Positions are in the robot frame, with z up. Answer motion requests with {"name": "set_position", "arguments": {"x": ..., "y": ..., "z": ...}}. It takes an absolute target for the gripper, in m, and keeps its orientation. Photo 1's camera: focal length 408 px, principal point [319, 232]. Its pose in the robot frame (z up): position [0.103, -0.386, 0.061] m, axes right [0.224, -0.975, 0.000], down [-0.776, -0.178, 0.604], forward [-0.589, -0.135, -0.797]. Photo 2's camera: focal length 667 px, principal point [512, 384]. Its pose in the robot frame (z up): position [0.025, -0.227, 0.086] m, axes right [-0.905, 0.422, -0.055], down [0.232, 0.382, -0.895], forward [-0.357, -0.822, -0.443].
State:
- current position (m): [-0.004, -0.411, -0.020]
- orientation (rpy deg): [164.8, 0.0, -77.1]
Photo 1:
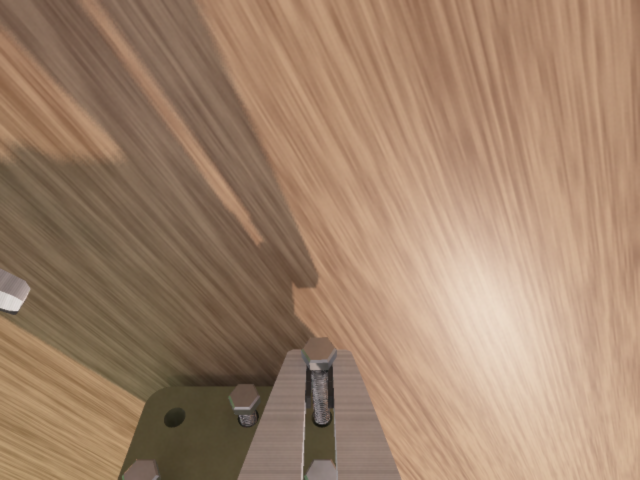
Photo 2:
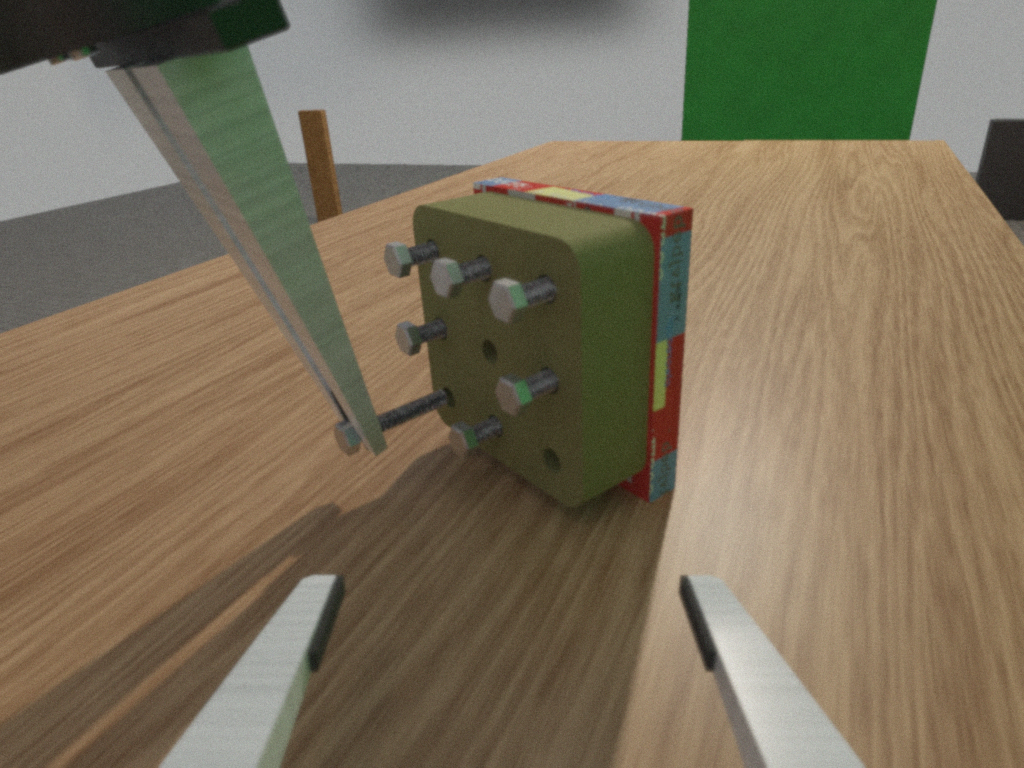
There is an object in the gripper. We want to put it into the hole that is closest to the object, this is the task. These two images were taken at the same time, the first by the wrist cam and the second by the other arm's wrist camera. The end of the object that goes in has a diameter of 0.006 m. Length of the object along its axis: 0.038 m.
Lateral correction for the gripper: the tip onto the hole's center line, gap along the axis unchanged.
{"name": "set_position", "arguments": {"x": -0.004, "y": -0.411, "z": -0.021}}
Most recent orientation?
[164.8, 0.0, -77.1]
